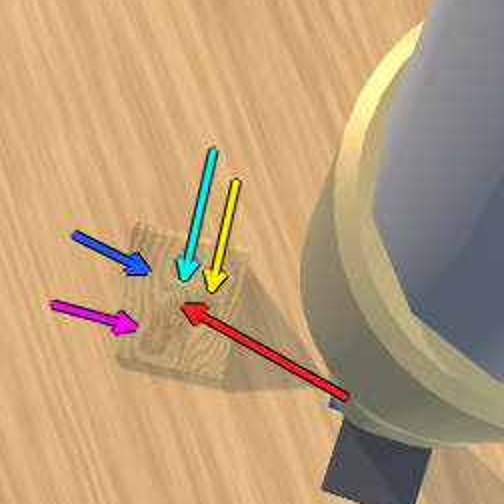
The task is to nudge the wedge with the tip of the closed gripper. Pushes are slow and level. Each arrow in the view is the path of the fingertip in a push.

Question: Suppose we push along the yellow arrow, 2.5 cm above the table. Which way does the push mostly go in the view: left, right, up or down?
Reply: down

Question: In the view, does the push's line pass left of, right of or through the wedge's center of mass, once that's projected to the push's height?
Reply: Right of it

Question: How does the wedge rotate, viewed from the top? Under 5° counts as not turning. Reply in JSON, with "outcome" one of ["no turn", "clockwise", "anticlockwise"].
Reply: {"outcome": "clockwise"}
